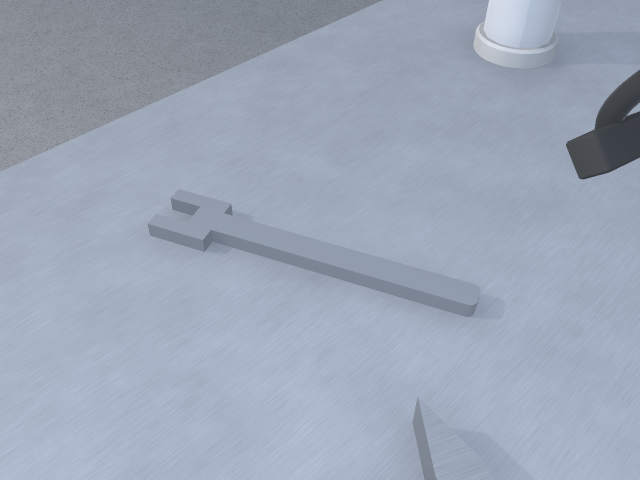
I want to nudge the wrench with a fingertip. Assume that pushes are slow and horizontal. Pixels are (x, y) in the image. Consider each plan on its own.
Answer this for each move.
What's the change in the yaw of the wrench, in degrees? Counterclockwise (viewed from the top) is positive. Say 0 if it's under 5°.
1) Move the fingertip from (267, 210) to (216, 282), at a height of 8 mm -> 30
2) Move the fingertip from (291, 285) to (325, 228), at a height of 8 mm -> 24
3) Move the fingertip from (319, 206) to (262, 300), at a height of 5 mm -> 28
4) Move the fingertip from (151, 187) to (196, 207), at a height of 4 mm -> 0
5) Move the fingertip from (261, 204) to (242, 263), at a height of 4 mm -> 19
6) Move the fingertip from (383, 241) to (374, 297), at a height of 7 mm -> -18
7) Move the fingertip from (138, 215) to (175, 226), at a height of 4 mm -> 0
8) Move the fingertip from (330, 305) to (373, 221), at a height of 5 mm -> 32
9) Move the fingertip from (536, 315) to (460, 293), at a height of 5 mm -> 0
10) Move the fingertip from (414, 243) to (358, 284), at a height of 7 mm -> -16
